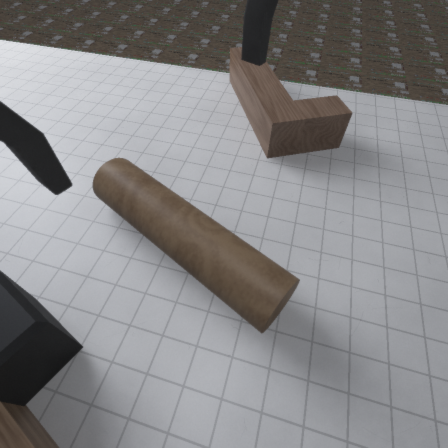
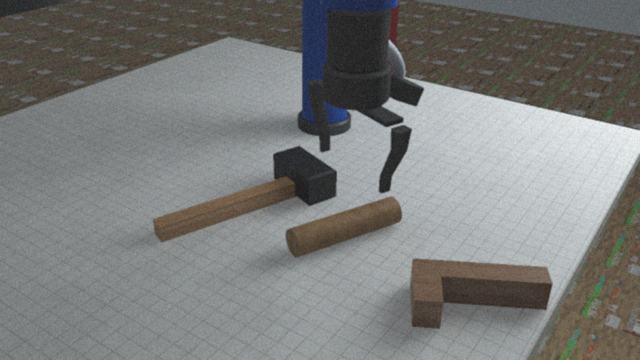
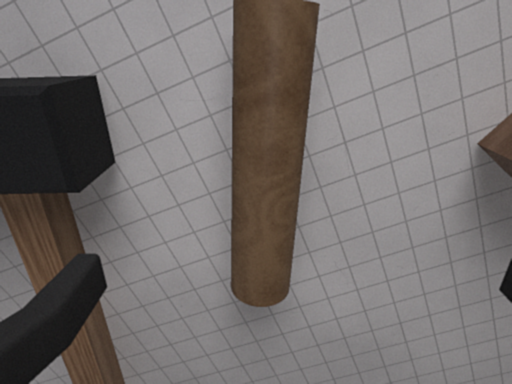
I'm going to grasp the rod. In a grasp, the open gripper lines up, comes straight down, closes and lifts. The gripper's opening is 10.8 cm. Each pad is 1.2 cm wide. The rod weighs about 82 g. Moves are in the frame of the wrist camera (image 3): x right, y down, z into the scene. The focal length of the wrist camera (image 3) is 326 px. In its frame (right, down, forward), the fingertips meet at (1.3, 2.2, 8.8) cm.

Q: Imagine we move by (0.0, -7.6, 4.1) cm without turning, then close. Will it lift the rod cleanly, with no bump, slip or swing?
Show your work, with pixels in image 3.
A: Open fingertips: (151, 56) and (423, 55)
Their height above the table: 2.8 cm
Way in: clear.
The fingers overlap it by 0.7 cm from their tips.
They meet a corner or a slope.
That's too steep for friction to hold.
Answer: No

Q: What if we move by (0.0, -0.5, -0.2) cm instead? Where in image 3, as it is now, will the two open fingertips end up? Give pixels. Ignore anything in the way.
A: (100, 256) and (511, 258)
